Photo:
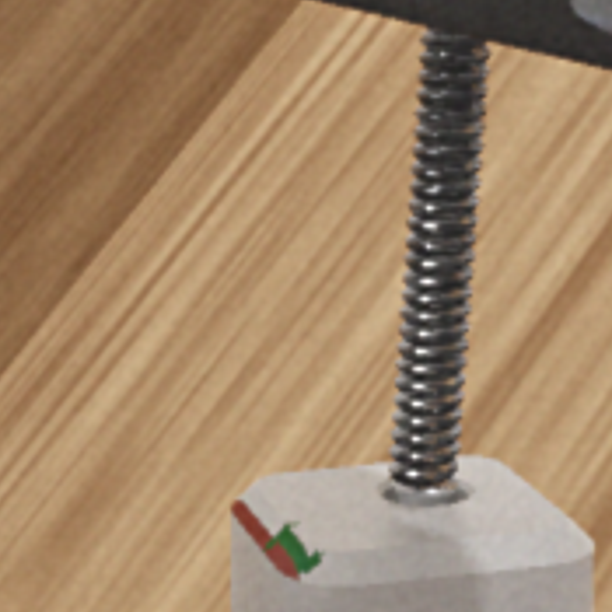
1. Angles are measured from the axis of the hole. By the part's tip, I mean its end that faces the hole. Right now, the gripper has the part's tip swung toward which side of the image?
Left
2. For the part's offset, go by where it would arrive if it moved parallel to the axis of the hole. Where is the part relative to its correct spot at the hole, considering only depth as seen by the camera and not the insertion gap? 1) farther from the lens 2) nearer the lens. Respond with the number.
2
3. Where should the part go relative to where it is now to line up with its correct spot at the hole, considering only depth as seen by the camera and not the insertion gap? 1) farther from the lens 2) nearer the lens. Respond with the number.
1
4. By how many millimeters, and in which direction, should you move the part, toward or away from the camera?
2.0 mm away from the camera
